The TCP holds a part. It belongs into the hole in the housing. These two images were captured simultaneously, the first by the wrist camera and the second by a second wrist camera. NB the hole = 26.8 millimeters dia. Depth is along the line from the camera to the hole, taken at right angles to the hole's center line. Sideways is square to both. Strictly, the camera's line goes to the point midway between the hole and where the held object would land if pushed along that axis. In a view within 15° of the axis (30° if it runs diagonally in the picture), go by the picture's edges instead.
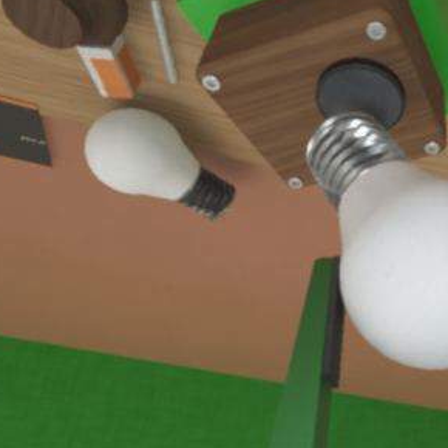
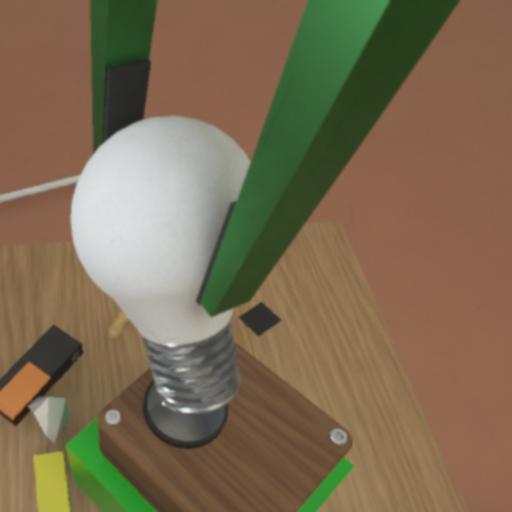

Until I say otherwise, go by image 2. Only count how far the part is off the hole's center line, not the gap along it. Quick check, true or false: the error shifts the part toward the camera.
True
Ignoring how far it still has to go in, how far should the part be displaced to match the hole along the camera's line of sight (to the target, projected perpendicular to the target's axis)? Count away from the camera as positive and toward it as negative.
+2.9 mm
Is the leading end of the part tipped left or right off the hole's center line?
right
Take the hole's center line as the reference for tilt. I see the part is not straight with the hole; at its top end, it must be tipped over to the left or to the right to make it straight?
It must be tipped to the right.
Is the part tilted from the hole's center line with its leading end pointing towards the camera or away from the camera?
towards
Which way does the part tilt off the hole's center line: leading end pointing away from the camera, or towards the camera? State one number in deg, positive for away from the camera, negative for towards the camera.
-19
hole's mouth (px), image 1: [360, 103]
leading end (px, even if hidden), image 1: [344, 145]
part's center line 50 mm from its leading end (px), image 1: [425, 258]
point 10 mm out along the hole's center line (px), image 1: [358, 123]
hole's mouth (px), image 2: [185, 404]
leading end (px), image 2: [198, 387]
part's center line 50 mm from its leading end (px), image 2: [168, 238]
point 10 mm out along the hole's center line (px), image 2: [189, 392]
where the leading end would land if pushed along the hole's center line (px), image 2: [188, 413]
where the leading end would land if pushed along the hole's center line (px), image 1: [350, 101]
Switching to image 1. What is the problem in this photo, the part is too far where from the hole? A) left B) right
A
